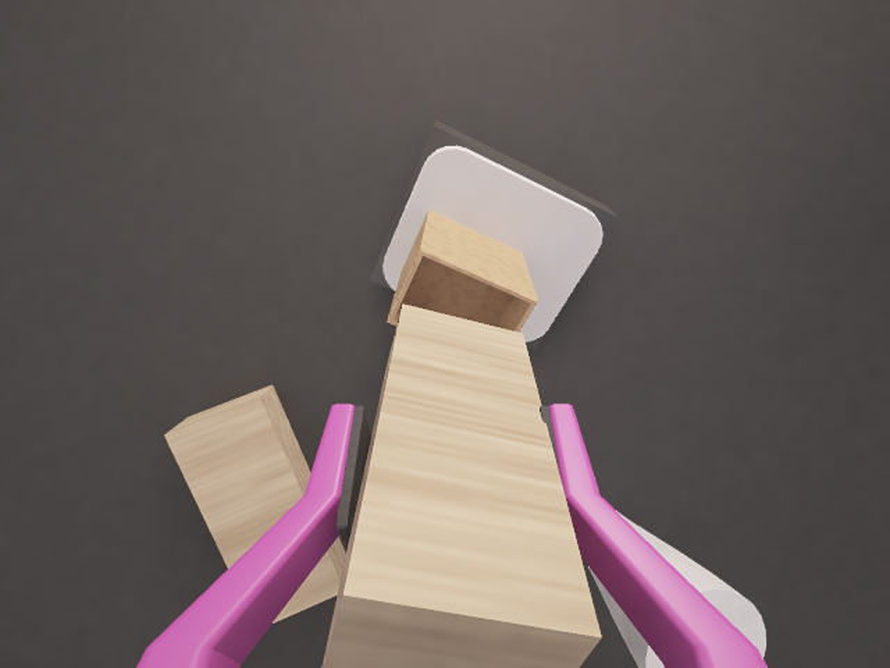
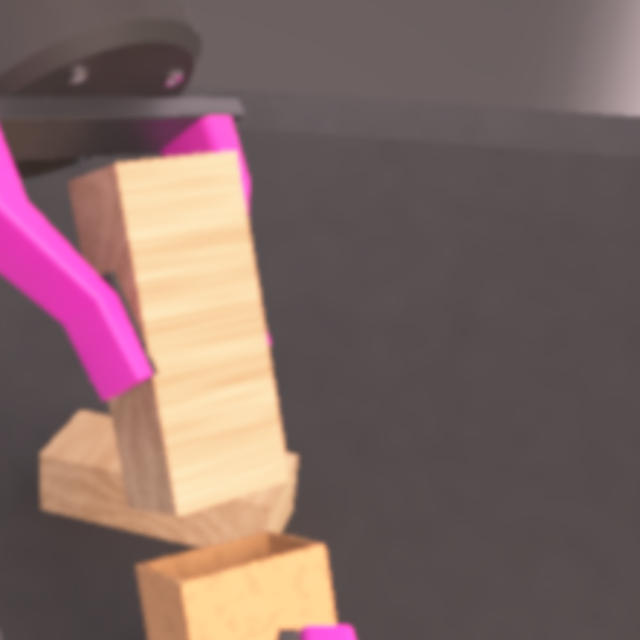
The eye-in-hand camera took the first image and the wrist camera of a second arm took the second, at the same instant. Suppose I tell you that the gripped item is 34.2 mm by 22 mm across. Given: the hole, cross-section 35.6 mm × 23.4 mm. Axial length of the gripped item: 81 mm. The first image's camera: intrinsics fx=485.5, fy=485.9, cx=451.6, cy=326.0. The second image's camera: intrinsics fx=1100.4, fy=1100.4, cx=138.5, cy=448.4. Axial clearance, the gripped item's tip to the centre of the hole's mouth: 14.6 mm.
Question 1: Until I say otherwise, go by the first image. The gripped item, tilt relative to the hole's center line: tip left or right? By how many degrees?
0.9 deg left
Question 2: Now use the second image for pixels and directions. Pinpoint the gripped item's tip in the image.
x=208, y=495
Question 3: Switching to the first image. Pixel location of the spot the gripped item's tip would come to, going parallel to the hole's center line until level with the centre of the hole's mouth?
x=453, y=327
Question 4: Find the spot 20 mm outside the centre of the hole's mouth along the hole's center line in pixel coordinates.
x=461, y=345
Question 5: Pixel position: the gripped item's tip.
x=452, y=352
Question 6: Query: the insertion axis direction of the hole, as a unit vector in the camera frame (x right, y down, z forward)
[0.02, -0.47, 0.88]
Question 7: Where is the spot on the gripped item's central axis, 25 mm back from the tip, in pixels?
x=453, y=407
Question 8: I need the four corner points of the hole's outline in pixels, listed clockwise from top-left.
x=423, y=255, x=531, y=303, x=495, y=362, x=392, y=320
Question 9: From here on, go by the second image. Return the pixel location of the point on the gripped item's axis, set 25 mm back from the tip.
x=191, y=396
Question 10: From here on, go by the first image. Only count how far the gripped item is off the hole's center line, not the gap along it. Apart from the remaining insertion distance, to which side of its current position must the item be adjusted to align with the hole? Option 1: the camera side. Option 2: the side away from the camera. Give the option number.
1
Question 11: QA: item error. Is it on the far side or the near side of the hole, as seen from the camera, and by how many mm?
Far side, 5 mm
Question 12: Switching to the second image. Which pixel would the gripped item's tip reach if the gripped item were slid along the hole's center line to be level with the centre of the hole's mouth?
x=217, y=551
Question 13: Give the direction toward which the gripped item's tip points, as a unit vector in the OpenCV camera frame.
[0.18, 0.97, 0.14]
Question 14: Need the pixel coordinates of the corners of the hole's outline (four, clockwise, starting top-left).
x=144, y=564, x=267, y=531, x=315, y=544, x=184, y=581
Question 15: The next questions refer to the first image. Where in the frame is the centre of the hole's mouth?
x=461, y=312
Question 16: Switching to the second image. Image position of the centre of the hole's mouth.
x=228, y=554
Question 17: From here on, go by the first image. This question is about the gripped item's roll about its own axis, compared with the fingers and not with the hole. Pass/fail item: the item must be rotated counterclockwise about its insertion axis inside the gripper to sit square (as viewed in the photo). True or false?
True
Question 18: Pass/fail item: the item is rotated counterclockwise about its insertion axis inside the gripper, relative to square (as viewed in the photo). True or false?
False
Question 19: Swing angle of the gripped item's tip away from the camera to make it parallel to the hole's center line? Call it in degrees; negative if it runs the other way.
0.4
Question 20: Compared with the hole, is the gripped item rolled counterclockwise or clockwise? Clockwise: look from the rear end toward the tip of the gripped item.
counterclockwise
